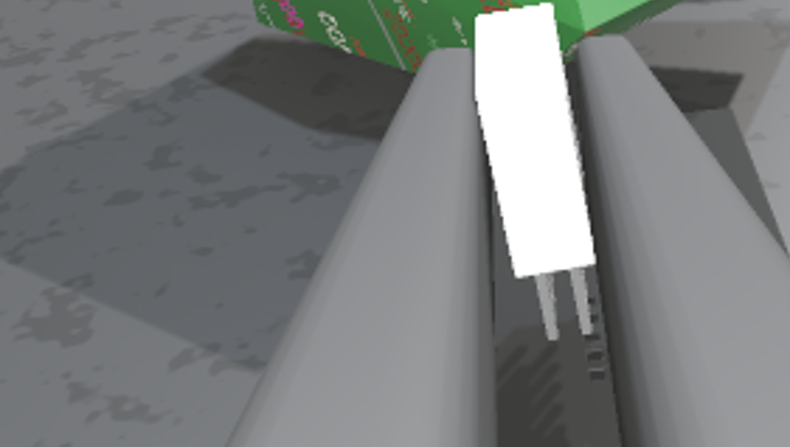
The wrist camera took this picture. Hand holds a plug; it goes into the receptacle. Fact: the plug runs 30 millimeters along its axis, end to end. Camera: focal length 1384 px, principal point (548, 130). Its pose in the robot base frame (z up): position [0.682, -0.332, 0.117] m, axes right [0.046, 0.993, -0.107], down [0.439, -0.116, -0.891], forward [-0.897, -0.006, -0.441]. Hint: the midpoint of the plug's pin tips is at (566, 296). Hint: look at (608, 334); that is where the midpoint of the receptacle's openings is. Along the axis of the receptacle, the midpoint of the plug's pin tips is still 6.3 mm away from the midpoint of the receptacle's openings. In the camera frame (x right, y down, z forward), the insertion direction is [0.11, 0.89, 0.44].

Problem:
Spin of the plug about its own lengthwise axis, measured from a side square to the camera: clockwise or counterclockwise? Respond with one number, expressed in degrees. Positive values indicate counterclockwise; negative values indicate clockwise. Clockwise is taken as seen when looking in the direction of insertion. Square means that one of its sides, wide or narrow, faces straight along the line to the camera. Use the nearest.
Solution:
-3

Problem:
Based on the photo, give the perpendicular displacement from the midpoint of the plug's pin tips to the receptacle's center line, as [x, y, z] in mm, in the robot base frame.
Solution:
[-1.3, 4.0, 0.0]

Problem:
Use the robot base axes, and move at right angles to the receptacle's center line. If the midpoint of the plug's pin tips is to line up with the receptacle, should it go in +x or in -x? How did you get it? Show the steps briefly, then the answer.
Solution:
Move right ≈ 4.0 mm, along [0.01, 1.00, 0.00]
Move away from the camera ≈ 1.4 mm, along [-1.00, 0.01, 0.00]
x: 4.0 × 0.01 + 1.4 × -1.0 = -1.4 mm
So: -x

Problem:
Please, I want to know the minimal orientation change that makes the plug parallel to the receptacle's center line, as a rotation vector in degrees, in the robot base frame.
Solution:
[-4, 0, 0]

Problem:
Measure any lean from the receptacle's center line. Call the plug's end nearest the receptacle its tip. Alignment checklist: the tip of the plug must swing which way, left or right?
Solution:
left

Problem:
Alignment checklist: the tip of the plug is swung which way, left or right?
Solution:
right

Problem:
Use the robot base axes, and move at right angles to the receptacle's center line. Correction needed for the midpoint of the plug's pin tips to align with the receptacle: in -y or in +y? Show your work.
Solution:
Move right ≈ 4.0 mm, along [0.01, 1.00, 0.00]
Move away from the camera ≈ 1.4 mm, along [-1.00, 0.01, 0.00]
y: 4.0 × 1.0 + 1.4 × 0.01 = 4.0 mm
So: +y

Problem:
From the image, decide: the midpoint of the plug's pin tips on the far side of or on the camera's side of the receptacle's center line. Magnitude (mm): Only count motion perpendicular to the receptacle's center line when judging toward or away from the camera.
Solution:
1.4 mm to the camera's side

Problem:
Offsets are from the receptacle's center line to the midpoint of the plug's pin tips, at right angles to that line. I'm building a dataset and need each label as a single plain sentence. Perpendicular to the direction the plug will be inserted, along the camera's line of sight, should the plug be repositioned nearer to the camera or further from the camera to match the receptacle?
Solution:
It should be repositioned further from the camera.

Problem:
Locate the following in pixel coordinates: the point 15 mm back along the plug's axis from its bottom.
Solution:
(541, 174)

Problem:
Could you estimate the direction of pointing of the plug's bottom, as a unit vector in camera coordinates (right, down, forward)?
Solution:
[0.17, 0.88, 0.44]

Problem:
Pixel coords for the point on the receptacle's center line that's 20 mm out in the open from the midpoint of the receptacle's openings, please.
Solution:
(590, 173)

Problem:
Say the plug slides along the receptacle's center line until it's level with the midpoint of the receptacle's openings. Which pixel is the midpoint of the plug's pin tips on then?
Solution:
(572, 345)
